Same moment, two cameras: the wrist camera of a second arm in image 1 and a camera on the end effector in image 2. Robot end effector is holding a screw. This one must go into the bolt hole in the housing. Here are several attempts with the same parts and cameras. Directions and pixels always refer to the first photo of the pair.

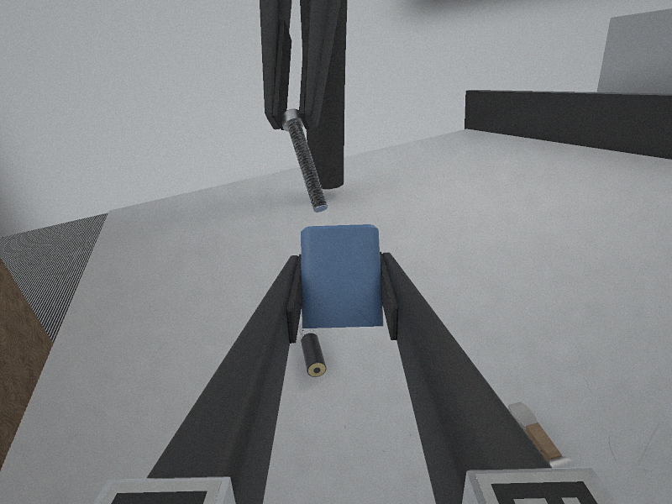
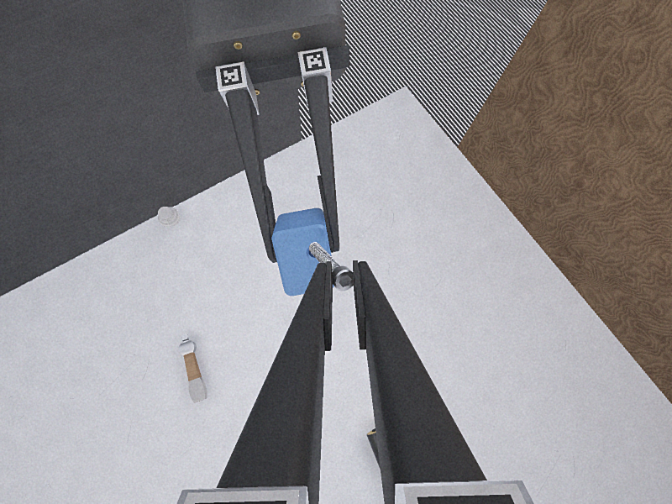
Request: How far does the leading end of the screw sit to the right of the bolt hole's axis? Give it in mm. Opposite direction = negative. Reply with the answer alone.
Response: -1.0

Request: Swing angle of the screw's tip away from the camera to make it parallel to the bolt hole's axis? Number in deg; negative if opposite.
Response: 3
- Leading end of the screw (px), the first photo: (320, 209)

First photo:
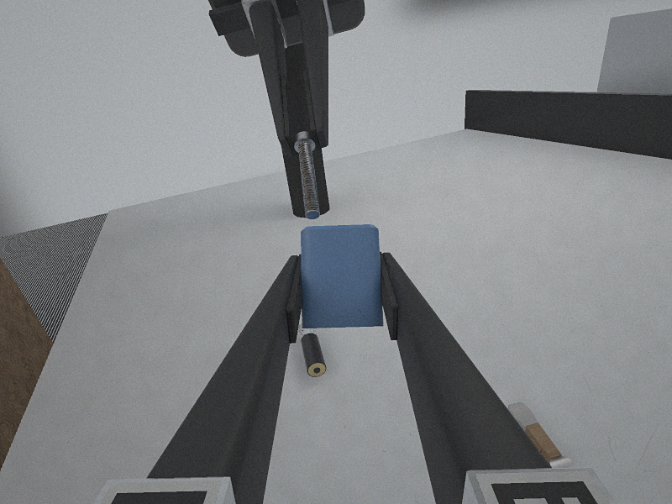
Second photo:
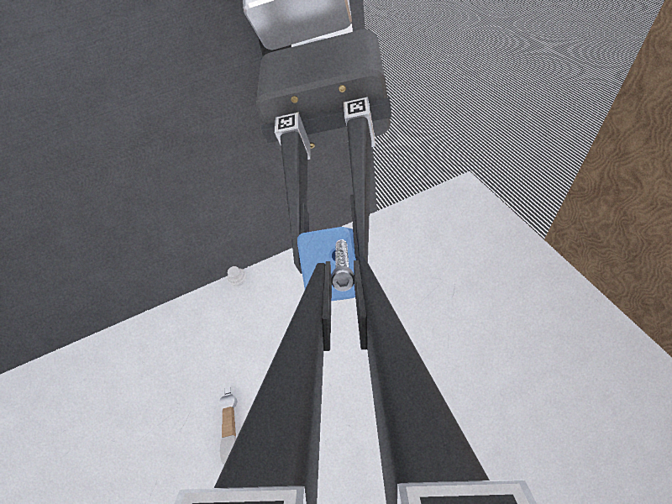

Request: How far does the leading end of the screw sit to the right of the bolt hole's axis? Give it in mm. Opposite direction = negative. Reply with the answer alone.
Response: -4.3

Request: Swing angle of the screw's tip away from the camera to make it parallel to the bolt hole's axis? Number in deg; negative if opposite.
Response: 20
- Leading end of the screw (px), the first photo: (312, 215)

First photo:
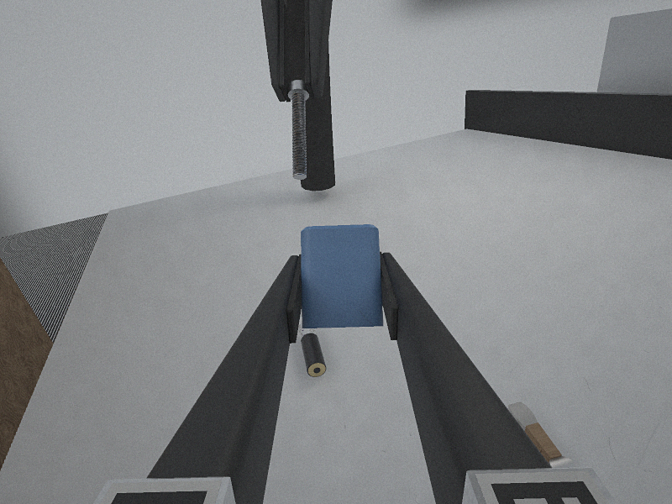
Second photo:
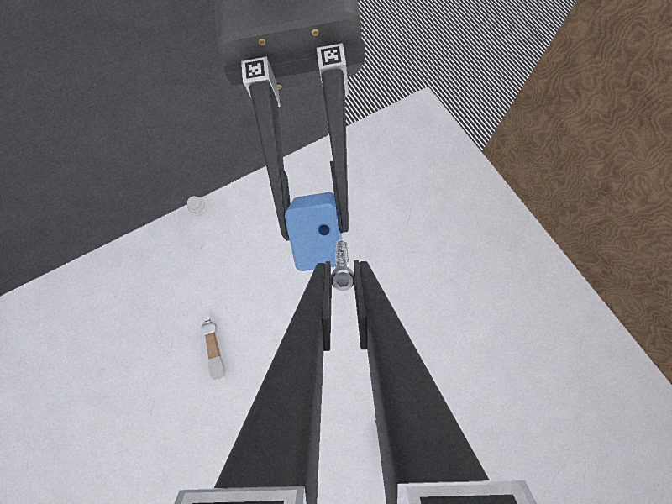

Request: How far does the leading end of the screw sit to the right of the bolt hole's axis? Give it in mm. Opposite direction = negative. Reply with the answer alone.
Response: -9.5

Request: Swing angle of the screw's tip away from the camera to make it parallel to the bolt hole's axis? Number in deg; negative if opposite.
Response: 1
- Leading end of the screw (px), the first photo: (299, 177)
